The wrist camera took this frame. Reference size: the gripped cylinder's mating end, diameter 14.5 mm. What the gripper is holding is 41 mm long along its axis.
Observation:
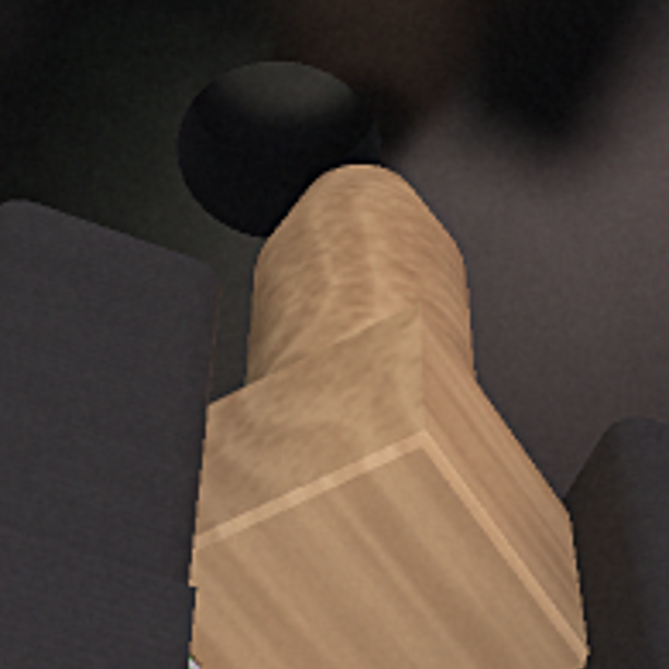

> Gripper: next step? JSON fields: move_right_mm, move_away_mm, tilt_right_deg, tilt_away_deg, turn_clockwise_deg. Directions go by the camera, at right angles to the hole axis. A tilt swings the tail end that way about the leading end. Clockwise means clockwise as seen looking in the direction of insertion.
{"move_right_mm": -6.3, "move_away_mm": -0.9, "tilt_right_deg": -1, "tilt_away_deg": -1, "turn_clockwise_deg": 0}
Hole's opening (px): (279, 152)
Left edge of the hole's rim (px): (177, 145)
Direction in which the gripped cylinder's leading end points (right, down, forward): [0.00, -0.50, 0.87]
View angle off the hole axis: 29.1 deg
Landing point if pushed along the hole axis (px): (362, 169)
